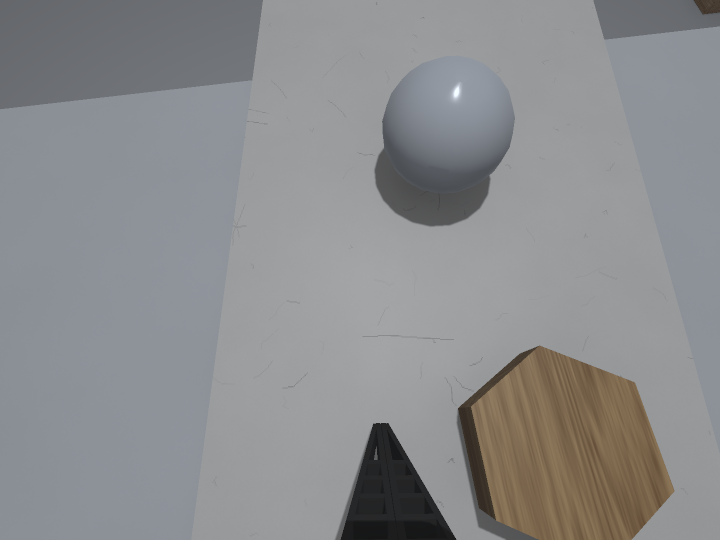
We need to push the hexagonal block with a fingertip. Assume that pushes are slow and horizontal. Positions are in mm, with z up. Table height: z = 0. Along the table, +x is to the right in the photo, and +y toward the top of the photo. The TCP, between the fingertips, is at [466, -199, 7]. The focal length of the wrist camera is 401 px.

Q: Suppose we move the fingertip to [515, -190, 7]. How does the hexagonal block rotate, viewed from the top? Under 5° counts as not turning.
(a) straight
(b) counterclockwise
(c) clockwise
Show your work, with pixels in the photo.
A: The push goes from [380, 429] to [502, 406].
In the photo, it goes mostly right.
The center of mass is at [556, 445]. Projected to the push's height, it's at [551, 445].
The push's line passes above the center of mass.
Pushing right, above the center of mass, turns it clockwise.
Answer: c

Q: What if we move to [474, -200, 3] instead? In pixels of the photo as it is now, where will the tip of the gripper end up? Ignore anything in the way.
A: [400, 432]
